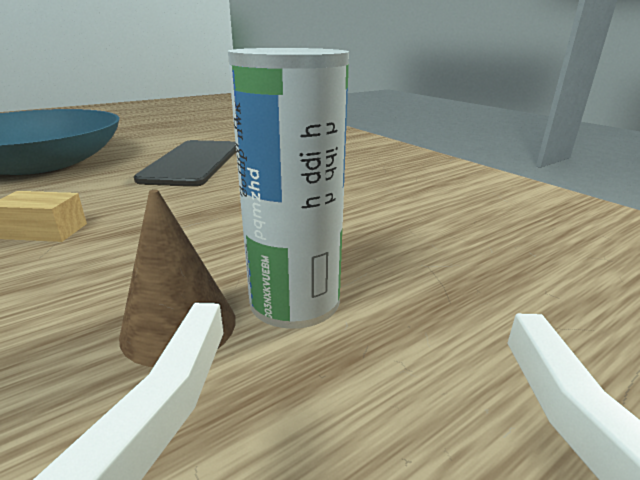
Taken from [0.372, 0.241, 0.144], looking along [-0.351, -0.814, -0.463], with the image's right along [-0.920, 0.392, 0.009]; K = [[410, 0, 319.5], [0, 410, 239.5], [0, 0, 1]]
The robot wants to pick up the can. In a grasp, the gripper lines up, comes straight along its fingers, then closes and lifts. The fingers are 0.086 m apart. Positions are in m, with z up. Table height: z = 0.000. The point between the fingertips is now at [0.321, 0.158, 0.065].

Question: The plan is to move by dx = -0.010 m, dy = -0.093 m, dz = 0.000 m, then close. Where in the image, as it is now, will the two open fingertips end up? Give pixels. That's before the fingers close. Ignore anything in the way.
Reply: [205, 203] and [380, 207]

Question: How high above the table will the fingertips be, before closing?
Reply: 0.066 m

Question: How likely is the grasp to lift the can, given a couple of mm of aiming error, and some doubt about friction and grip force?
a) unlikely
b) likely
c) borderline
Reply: c
